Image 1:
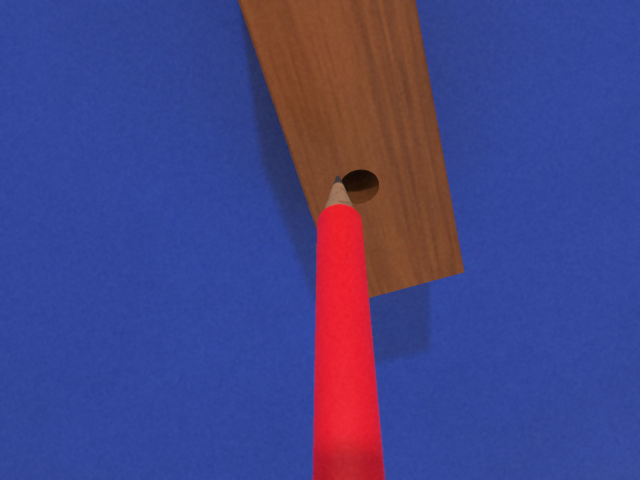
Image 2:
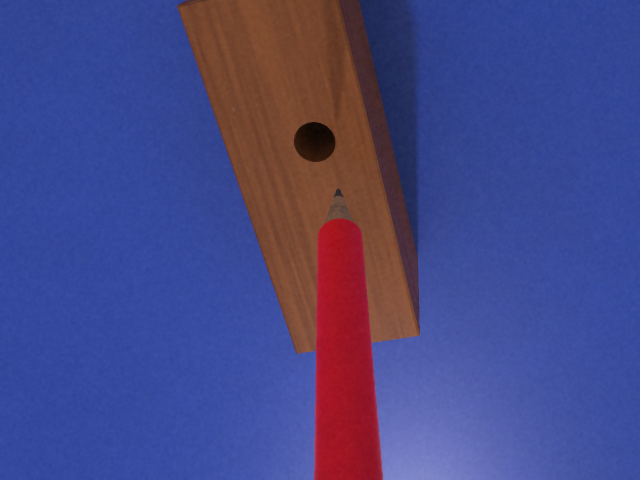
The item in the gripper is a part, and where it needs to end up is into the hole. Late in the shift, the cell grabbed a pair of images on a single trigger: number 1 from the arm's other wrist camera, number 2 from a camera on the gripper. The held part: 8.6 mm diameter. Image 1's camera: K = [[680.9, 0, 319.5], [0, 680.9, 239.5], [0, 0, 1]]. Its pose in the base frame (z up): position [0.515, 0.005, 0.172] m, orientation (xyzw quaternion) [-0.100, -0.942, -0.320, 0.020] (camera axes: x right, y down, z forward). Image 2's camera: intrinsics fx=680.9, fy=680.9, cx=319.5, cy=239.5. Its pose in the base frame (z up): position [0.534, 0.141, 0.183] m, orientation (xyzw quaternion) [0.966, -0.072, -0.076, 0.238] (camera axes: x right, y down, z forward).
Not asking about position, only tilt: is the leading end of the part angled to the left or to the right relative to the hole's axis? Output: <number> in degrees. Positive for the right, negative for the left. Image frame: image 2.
-7
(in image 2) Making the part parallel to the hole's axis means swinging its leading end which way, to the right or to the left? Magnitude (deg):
right, 7°
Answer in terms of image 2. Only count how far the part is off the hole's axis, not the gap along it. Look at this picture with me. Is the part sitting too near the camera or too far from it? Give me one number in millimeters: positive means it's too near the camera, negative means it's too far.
-6 mm
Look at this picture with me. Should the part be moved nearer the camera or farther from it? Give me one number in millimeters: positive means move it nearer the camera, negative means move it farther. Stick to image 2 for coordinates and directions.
+6 mm
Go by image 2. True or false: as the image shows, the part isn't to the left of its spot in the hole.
True
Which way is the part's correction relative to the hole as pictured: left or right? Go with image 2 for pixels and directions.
Left
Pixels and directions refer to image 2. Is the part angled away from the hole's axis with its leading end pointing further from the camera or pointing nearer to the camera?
nearer
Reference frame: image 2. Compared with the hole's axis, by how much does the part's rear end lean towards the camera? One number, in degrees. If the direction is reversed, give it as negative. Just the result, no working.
-3
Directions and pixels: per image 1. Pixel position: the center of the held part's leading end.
x=337, y=177
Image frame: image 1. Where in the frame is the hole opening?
x=359, y=186
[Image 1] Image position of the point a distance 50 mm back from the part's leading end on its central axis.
x=343, y=329
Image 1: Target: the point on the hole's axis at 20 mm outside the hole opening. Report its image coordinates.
x=373, y=238
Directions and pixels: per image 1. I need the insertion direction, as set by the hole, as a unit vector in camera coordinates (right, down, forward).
[-0.10, -0.60, 0.79]
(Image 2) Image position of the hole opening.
x=314, y=142
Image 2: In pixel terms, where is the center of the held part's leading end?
x=338, y=190
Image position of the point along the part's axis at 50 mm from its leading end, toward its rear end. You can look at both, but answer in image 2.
x=343, y=344
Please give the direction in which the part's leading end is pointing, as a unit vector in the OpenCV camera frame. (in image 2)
[0.01, -0.54, 0.84]
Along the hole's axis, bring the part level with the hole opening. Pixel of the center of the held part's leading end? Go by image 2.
x=341, y=176
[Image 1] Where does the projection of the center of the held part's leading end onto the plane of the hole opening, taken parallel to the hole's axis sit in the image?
x=333, y=158
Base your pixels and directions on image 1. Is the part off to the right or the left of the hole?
It's off to the left.
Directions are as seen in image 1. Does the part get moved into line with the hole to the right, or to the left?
right
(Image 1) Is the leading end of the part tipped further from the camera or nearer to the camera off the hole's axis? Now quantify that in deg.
further, 6°
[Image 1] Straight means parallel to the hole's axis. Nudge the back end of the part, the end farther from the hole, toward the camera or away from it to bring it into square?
Away from it
